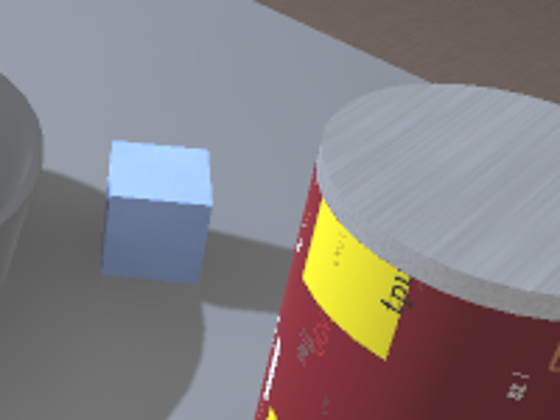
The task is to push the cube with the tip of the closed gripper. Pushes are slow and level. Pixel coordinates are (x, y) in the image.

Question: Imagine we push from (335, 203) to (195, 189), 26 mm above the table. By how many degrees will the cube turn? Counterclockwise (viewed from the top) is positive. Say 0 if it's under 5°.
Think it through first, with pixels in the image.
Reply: In the image, it goes mostly left.
The center of mass is at (154, 211). Projected to the push's height, it's at (158, 186).
The push's line passes through the center of mass.
Pushing left, through the center of mass, slides it with almost no turn.
Answer: 0
